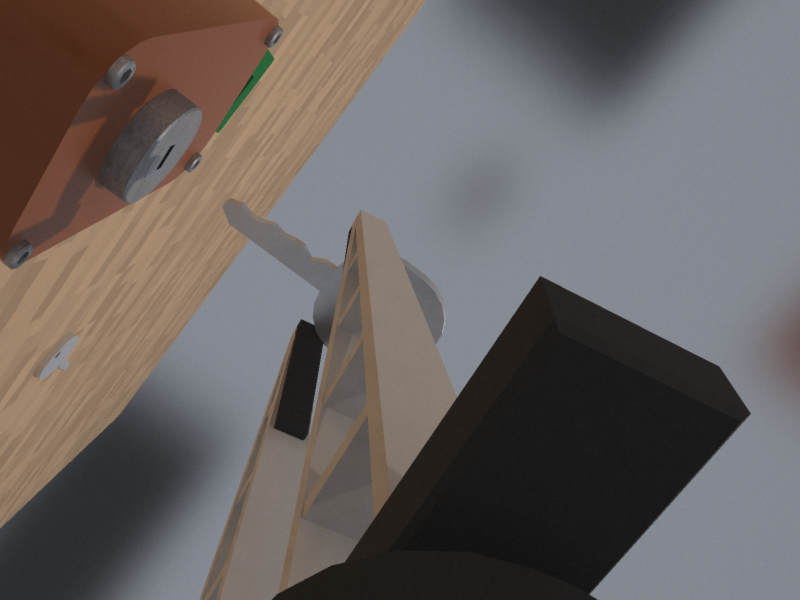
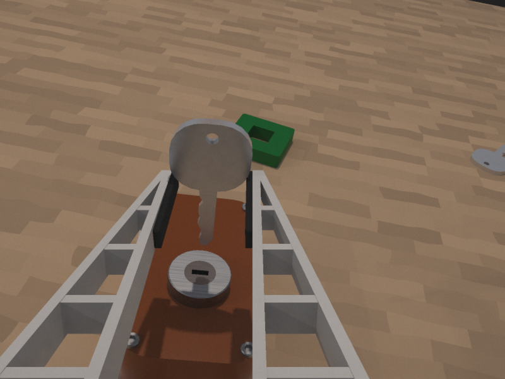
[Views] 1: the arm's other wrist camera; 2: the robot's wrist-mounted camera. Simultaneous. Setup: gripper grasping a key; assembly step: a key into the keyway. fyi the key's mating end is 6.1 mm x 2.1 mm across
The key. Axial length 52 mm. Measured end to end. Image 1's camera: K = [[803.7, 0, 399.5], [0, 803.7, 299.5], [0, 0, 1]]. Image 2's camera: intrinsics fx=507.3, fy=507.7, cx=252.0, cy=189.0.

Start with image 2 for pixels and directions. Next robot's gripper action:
Shift the key 0.7 mm to the near side. Then guide it straight in.
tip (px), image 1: (226, 202)
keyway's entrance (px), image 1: (165, 157)
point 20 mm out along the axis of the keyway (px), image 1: (245, 219)
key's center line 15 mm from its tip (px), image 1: (286, 246)
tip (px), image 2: (203, 243)
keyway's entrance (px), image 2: (200, 272)
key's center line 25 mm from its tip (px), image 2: (208, 190)
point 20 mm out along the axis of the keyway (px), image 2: (204, 234)
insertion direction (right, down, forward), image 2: [-0.15, 0.77, 0.62]
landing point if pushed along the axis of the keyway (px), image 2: (200, 271)
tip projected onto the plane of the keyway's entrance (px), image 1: (166, 156)
